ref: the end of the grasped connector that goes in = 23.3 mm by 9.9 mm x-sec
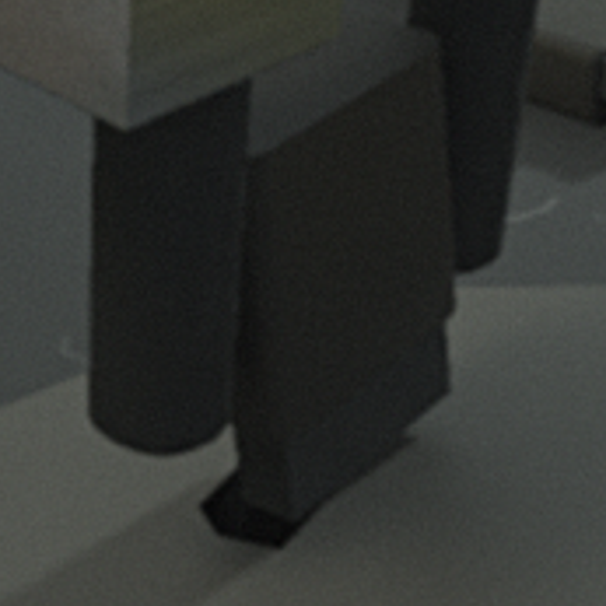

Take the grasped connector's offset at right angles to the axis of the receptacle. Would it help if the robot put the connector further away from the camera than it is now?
No

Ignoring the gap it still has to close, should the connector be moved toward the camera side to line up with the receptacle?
Yes

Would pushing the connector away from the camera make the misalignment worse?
Yes

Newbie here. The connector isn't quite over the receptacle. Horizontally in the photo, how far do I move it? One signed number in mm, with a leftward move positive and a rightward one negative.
+4.2 mm

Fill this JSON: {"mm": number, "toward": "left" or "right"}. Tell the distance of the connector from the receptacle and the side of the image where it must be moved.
{"mm": 4.2, "toward": "left"}

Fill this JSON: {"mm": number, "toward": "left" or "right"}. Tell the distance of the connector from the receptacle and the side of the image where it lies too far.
{"mm": 4.2, "toward": "right"}

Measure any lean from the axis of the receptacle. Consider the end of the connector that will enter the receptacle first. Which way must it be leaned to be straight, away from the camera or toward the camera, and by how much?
Toward the camera, 6°

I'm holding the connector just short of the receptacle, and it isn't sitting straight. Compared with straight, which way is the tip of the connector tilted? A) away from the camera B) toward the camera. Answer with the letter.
A

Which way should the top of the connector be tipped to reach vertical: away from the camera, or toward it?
away

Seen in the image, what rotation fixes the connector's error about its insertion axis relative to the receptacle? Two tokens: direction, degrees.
anticlockwise 14

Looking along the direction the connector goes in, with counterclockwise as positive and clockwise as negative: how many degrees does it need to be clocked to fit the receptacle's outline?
14°

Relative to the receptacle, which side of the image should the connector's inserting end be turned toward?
Left
